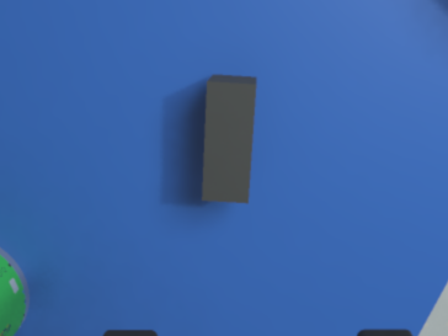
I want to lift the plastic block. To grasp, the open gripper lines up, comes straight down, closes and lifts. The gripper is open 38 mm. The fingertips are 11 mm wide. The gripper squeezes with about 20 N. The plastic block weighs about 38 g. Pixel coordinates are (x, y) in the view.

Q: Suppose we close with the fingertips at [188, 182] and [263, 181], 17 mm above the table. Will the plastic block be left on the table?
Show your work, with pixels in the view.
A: Way in: clear.
The fingers overlap it by 16 mm from their tips.
Width at the pads: 22 mm
Once gripped, the pads press on it head-on.
Weight: about 38 g
Center of mass: [230, 136], 25 mm horizontally from the middle of where it's gripped
The pads can hold that.
Answer: No.
